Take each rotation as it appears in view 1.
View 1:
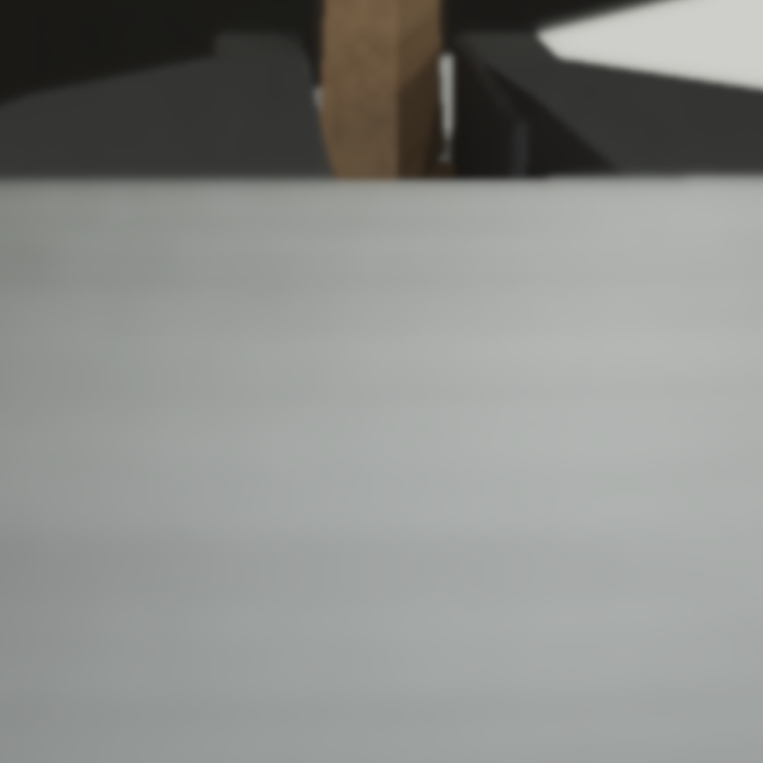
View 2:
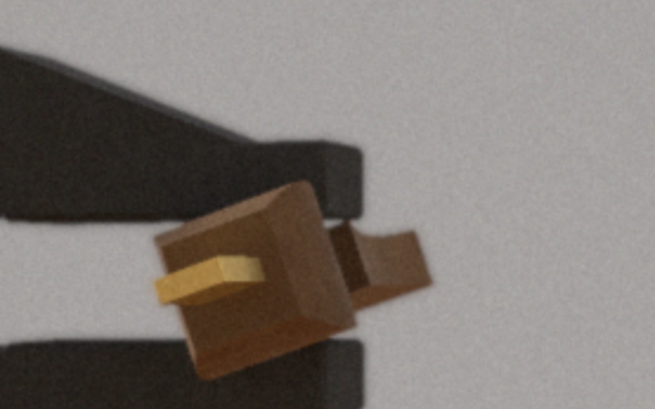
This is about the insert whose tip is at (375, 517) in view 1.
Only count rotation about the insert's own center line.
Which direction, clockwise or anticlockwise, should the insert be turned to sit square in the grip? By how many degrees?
19° anticlockwise
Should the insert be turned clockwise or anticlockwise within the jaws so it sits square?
anticlockwise
